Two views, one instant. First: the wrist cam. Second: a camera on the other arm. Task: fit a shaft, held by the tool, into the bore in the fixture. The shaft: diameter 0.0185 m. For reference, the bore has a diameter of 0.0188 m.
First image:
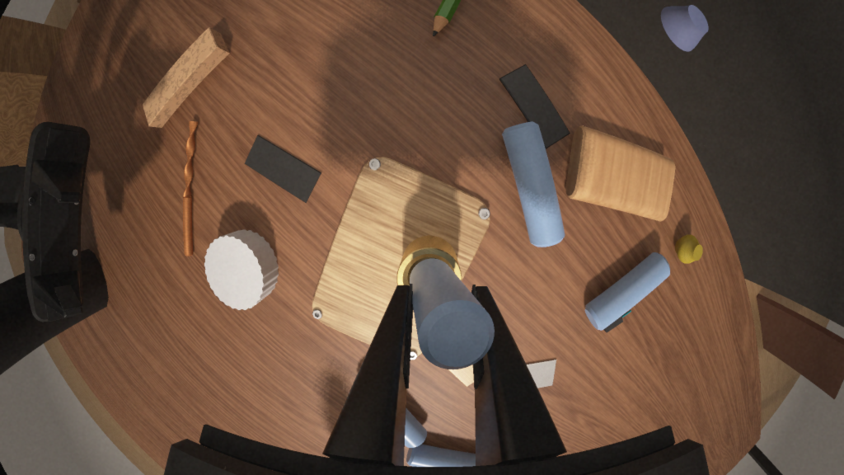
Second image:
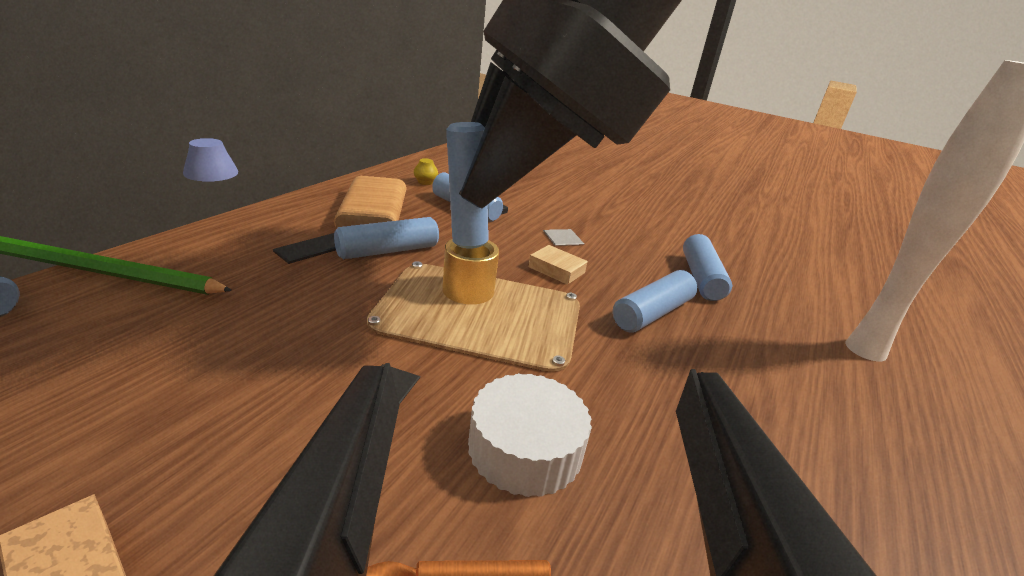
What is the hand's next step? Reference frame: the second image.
Swing the shaft's rear end 7 degrees to the right and 5 degrees nearer to the camera, pivoting on its tip. Move the shaft 1.1 mm to the right and 0.7 mm nearer to the camera. Then push it straight in.
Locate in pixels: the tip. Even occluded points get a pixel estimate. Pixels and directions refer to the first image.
x=431, y=279
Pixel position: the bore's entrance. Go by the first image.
x=429, y=279
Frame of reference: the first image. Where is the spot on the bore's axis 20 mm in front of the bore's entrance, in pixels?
x=428, y=298
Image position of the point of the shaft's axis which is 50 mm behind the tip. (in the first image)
x=451, y=324
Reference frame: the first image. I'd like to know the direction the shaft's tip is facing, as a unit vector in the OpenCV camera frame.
[-0.09, -0.11, 0.99]
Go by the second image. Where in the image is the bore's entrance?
x=472, y=247
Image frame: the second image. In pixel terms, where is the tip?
x=470, y=243
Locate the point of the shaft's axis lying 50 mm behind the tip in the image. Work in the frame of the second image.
x=466, y=144
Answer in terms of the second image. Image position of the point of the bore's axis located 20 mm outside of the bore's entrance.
x=475, y=211
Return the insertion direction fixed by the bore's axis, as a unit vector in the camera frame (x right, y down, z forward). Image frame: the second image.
[-0.12, 0.85, 0.51]
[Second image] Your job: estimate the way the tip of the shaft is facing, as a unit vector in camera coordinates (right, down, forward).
[0.00, 0.90, 0.44]
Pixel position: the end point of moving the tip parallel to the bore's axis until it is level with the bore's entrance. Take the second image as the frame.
x=470, y=246
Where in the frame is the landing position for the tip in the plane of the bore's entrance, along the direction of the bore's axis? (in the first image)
x=431, y=277
